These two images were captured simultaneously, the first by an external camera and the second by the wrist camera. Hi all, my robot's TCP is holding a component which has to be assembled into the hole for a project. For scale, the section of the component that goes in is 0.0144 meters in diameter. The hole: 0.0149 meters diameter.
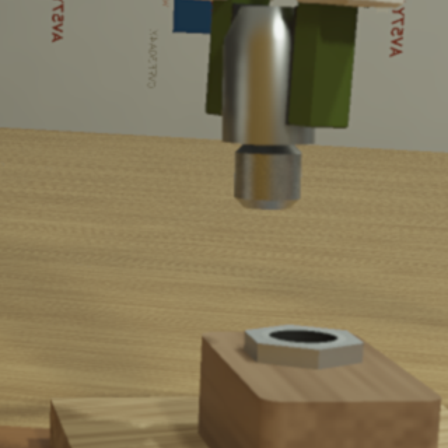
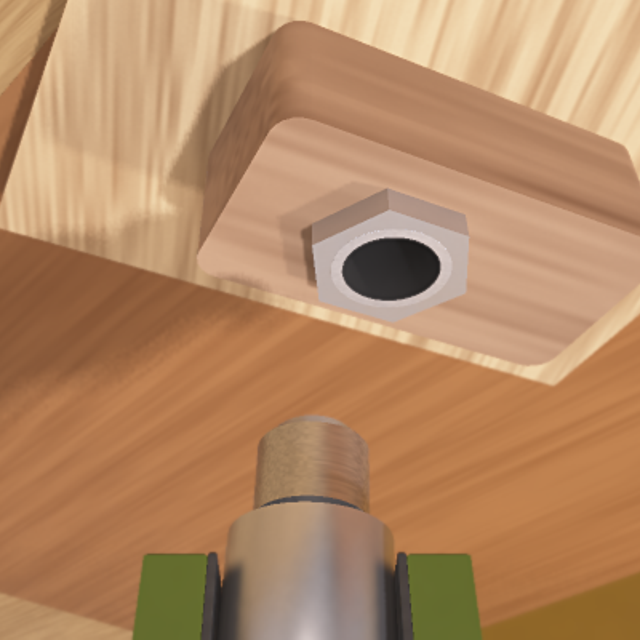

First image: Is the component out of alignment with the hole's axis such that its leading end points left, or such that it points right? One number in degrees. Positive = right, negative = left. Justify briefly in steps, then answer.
Leading end at (266, 207)
30 mm back along its center line: (270, 66)
If it were straight, that would be at (273, 66)
The difference has a component of 3.1 px left
At about 4.72 px/mm, that's 3.1 / 4.72 = 0.7 mm
Its tail end leans asin(0.7 / 30) = 1° that way, so its leading end points right
Answer: 1

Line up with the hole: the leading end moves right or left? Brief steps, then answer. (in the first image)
Leading end at (266, 207), hole at (303, 336)
Gap along the axis ≈ 26.3 mm
Pushed straight in, it lands at (261, 327)
Its miss has a component of 42.6 px left
Scale that way ≈ 4.65 px/mm
Offset = 42.6 / 4.65 = 9.2 mm
Answer: right

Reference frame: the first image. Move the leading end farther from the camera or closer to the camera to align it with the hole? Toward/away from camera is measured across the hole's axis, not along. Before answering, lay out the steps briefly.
The first image: leading end at (266, 207), hole at (303, 336)
The second image: leading end at (313, 435), hole at (391, 270)
Let g be the gap along the axis, d the offset away from the first image's camera, and s the offset to the right in the first image
s ≈ -9.2 mm
In the first image it looks 27.3 mm out along the axis: 0.98 g + 0.19 d = 27.3
In the second image it looks -12.0 mm across the axis (right is positive): -0.69 d + 0.72 s = -12.0
Solving: g = 26.3 mm, d = 7.8 mm
Answer: closer

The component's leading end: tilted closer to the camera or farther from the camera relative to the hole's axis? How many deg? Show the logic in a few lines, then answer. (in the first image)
If it were straight, the component would be seen about 83° from end-on
It's seen about 85° from end-on
Its tail end leans 85 - 83 = 2° farther from the camera, so its leading end points closer to the camera
Answer: closer, 2°

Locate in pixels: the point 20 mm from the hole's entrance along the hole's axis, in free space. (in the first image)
(308, 243)

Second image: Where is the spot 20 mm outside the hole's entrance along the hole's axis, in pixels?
(401, 384)

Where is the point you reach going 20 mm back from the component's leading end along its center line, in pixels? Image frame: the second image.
(308, 591)

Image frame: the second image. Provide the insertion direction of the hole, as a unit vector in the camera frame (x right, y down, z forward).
[0.00, -0.70, 0.71]

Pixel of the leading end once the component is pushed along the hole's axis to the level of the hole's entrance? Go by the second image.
(312, 279)
